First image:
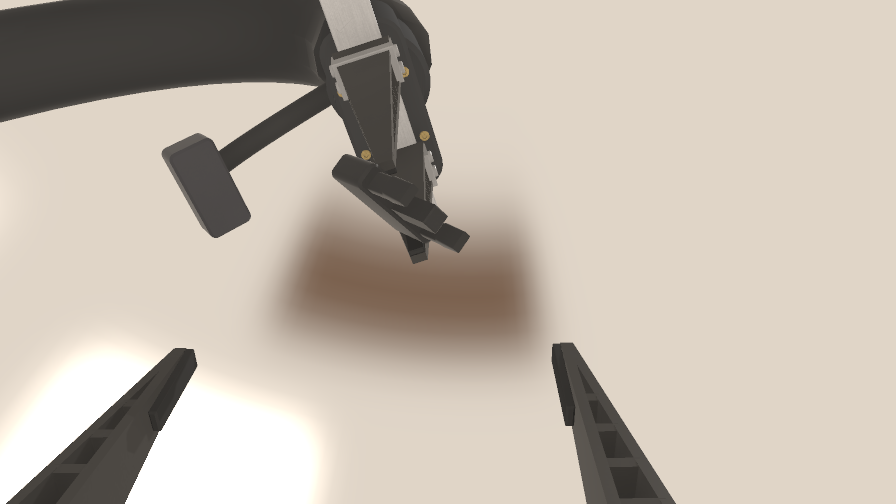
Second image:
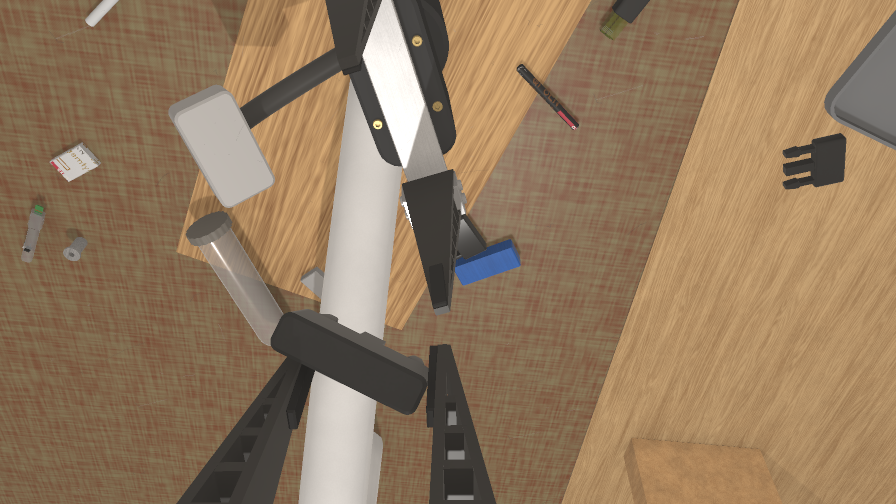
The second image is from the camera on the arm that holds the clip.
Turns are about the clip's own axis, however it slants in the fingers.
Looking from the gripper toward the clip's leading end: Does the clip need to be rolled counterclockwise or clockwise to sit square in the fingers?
Counterclockwise
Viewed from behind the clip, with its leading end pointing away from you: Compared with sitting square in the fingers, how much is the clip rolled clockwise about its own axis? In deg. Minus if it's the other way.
26.8
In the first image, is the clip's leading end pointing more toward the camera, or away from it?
Toward
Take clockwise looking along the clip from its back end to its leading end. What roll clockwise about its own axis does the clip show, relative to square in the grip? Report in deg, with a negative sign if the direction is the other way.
26.8
